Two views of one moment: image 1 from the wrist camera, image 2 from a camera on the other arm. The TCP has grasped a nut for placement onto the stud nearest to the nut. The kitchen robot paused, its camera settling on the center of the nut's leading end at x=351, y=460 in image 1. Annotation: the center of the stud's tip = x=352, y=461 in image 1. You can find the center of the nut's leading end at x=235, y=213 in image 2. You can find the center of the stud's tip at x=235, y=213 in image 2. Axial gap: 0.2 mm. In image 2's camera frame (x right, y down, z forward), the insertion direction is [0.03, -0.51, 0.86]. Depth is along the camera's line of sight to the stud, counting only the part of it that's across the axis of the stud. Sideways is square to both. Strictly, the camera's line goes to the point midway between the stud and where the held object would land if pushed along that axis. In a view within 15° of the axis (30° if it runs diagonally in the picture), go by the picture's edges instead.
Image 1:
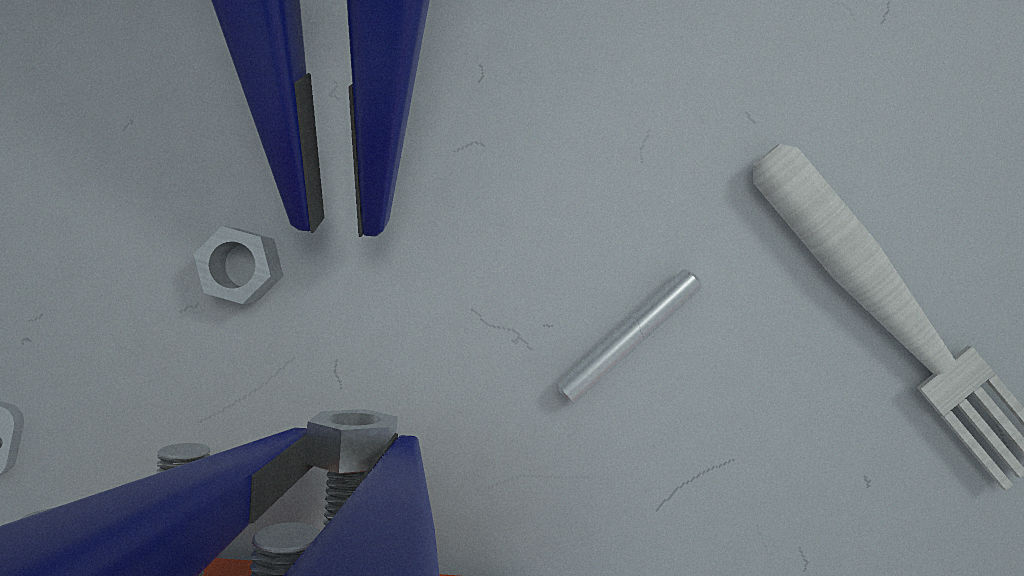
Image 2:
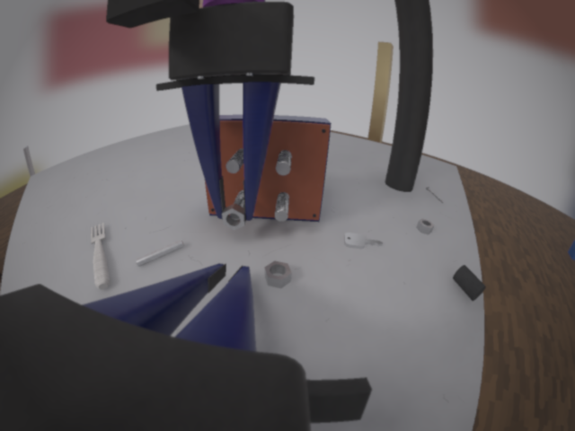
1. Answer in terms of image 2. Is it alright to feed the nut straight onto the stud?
Yes. It's lined up and straight, so slide it straight on.
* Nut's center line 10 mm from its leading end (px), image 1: x=354, y=419
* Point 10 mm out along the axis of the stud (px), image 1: x=354, y=420
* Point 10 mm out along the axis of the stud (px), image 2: x=233, y=219
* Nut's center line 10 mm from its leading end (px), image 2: x=233, y=219
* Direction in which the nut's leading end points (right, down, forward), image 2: [0.03, -0.51, 0.86]
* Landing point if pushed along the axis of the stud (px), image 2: x=235, y=213
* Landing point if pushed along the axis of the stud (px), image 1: x=351, y=460
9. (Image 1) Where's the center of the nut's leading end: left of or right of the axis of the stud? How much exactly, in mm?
0.2 mm left
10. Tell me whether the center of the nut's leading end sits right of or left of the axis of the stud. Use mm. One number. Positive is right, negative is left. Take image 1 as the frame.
-0.2
